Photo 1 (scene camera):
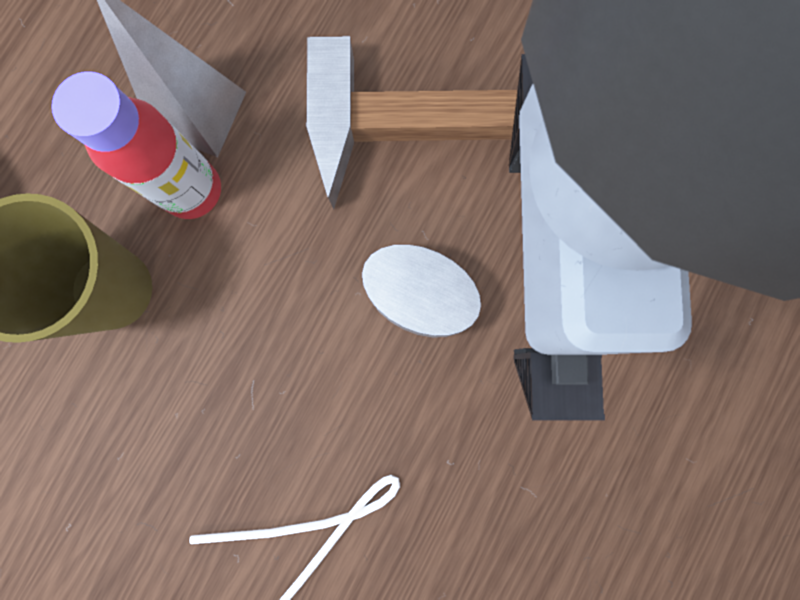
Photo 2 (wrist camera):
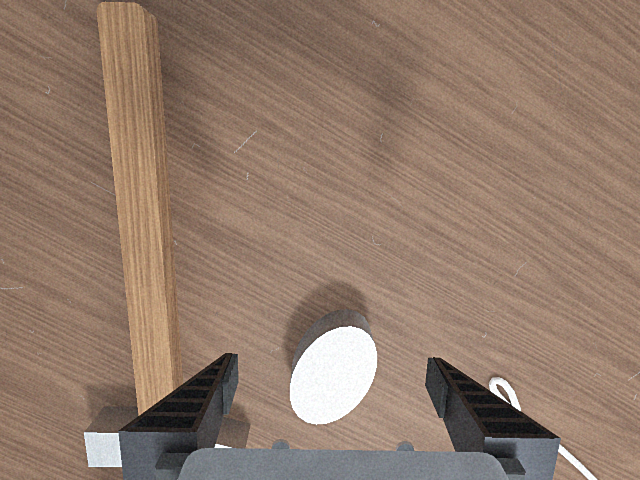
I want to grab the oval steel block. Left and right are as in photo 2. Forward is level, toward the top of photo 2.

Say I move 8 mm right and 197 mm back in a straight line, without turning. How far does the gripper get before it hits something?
All the way
